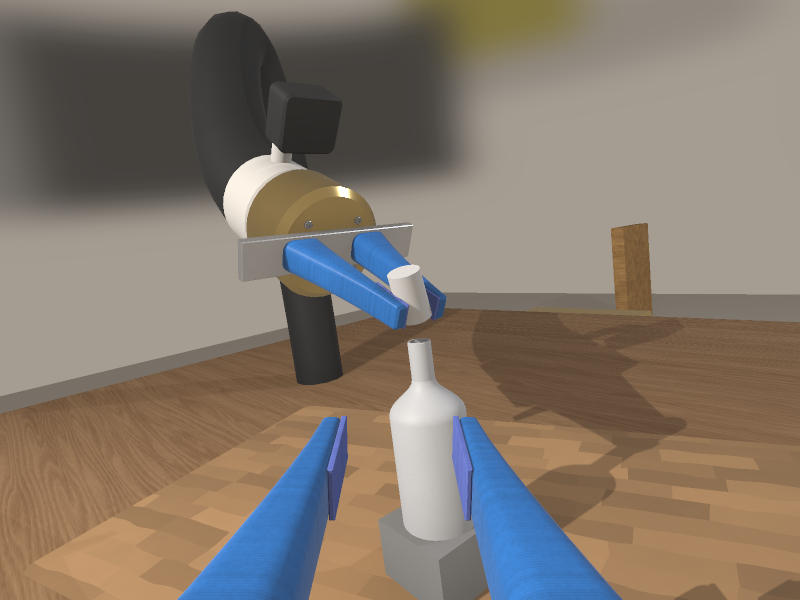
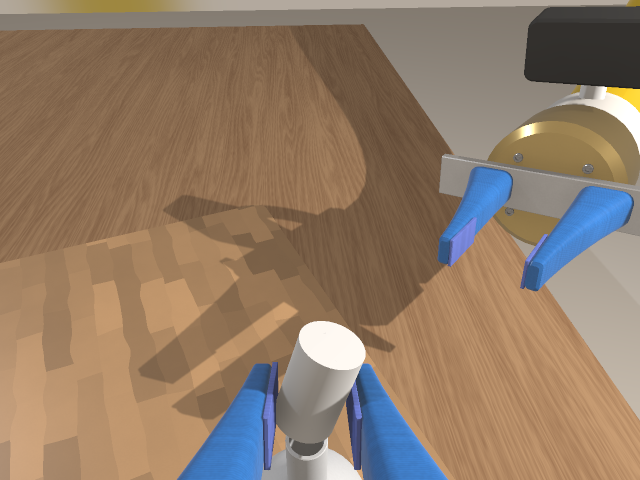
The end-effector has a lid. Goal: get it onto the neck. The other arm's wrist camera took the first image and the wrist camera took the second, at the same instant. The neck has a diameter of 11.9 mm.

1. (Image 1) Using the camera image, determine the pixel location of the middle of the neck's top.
(418, 340)

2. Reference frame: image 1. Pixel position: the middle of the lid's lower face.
(416, 317)

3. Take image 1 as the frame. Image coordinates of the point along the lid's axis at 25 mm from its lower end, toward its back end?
(403, 272)

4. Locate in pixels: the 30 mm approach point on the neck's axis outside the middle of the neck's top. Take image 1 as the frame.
(411, 282)

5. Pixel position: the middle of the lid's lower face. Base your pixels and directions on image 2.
(303, 416)

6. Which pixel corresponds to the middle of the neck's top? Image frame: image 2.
(306, 439)

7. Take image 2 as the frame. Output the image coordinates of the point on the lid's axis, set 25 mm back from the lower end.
(331, 346)

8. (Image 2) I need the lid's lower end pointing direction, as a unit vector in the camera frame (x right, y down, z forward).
[-0.27, 0.84, 0.47]

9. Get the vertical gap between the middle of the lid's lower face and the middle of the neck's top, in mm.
11.8 mm

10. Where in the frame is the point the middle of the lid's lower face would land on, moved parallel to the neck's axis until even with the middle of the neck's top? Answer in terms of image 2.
(304, 442)

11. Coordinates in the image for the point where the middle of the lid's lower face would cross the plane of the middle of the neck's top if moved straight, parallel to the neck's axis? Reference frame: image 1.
(418, 340)

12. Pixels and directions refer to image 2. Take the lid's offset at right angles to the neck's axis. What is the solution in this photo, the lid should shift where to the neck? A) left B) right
B

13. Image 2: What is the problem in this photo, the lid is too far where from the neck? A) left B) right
A

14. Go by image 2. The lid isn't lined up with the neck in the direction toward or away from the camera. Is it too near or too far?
Too near

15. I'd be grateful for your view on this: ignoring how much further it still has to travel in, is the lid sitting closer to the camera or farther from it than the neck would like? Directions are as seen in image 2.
closer

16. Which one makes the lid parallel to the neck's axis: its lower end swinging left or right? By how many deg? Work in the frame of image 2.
right, 16 degrees

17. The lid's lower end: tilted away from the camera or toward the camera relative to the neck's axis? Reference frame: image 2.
toward

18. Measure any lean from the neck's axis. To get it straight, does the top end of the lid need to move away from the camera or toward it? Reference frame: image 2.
Toward
